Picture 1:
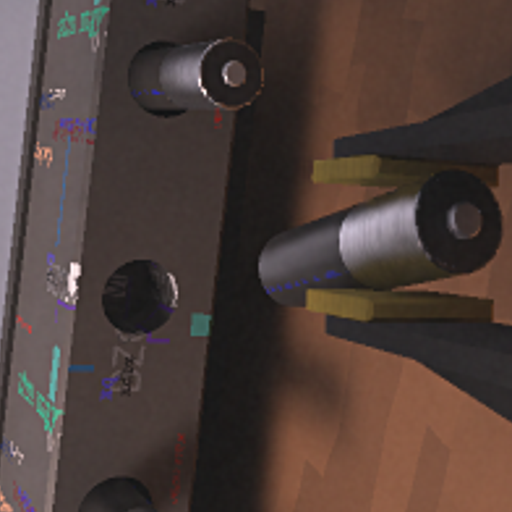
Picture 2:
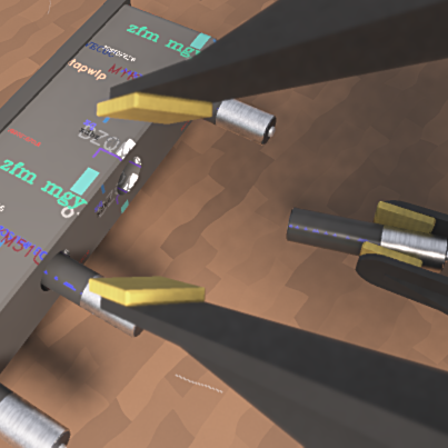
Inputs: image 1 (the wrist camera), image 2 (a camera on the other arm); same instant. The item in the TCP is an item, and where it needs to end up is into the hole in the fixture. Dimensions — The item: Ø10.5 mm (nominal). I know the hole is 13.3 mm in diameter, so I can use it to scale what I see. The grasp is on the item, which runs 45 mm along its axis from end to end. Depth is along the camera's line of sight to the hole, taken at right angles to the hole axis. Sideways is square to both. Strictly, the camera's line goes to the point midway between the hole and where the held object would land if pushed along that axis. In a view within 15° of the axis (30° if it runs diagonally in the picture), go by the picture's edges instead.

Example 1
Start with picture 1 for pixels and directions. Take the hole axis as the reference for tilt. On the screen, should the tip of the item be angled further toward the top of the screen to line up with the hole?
Yes
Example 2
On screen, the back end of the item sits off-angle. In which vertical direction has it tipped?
Up
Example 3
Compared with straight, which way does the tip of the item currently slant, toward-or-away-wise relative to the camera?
Away from the camera
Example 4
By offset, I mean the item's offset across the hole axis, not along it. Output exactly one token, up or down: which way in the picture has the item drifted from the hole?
up
